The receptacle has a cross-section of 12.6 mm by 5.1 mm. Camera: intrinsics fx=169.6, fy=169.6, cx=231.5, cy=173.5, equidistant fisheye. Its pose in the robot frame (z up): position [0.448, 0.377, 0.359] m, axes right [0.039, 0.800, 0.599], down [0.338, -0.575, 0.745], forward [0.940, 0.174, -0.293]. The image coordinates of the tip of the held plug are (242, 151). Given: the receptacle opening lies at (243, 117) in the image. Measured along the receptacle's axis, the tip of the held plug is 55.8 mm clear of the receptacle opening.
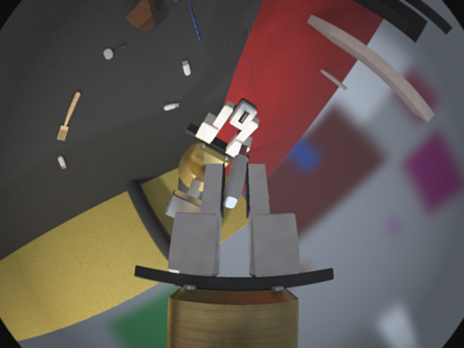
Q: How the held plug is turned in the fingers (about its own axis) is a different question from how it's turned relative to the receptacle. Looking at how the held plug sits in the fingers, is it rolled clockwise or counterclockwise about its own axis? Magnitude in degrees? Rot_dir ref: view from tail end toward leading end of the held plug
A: 15° clockwise

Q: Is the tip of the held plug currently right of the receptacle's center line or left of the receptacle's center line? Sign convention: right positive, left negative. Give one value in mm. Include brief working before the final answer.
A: Leading end at (242, 151), receptacle at (243, 117)
Gap along the axis ≈ 55.8 mm
Pushed straight in, it lands at (241, 124)
Its miss has a component of 1.7 px left
Scale that way ≈ 1.05 px/mm
Offset = 1.7 / 1.05 = 1.6 mm
So: -1.6

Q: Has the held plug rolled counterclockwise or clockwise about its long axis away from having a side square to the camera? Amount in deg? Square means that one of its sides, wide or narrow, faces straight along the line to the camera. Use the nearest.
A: 6° clockwise

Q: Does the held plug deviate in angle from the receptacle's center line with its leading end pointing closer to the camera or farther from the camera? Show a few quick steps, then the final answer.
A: If it were straight, the held plug would be seen about 28° from end-on
It's seen about 38° from end-on
Its tail end leans 38 - 28 = 10° farther from the camera, so its leading end points closer to the camera
So: closer

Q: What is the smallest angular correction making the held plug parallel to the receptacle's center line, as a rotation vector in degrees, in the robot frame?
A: [-7, -5, -10]

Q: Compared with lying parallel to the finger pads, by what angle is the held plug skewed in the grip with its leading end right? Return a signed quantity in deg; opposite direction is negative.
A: 10

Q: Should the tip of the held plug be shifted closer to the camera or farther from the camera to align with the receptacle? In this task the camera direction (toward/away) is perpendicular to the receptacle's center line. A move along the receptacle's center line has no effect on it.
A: closer

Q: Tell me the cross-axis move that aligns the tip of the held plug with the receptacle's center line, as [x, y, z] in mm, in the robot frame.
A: [-6.1, 3.7, -2.5]

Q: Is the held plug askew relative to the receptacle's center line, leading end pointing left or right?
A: right

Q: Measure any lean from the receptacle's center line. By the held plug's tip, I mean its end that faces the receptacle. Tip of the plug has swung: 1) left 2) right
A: 2
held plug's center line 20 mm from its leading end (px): (237, 171)
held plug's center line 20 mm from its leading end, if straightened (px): (242, 167)
